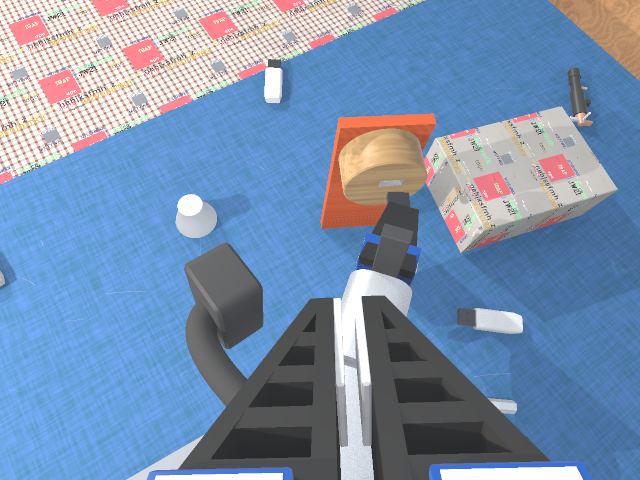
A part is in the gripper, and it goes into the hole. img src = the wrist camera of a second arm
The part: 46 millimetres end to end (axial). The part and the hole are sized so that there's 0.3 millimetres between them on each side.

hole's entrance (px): [390, 183]
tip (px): [397, 193]
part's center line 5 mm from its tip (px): [398, 201]
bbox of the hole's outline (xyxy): [379, 180, 402, 185]
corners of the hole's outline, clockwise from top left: [380, 181], [402, 180], [400, 184], [379, 185]
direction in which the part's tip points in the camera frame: [0.00, -0.92, 0.39]
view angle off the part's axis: 61.0°
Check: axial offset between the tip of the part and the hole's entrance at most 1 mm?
no
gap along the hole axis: 5.5 mm
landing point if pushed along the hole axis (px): [395, 185]
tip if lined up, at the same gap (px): [392, 191]
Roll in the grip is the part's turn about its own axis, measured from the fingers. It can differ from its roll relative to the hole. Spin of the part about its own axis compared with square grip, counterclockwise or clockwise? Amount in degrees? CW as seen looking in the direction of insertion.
clockwise, 1.1°
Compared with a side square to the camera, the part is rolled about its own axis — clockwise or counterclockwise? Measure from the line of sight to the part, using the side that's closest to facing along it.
clockwise
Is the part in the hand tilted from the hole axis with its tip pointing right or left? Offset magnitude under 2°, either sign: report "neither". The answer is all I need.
right
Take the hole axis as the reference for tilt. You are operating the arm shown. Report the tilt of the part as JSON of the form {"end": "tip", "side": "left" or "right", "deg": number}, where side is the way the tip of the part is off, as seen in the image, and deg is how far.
{"end": "tip", "side": "right", "deg": 5.7}
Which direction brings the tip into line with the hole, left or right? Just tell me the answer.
left
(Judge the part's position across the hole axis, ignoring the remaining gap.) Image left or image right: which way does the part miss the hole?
Image right
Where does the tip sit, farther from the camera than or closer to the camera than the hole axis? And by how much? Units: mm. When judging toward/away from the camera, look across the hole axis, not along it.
farther, 4.0 mm
